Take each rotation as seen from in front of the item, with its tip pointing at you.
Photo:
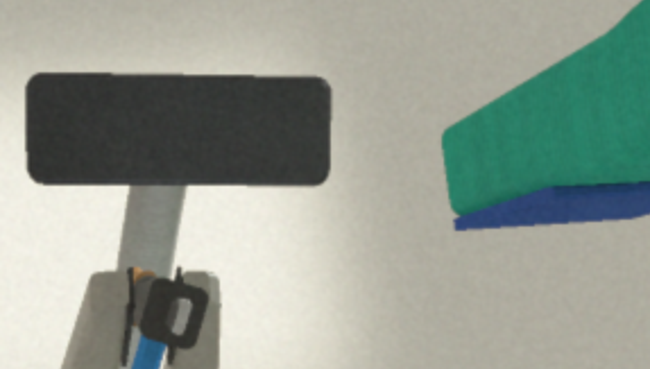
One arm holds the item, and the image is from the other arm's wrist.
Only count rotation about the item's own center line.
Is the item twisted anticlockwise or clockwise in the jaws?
Clockwise
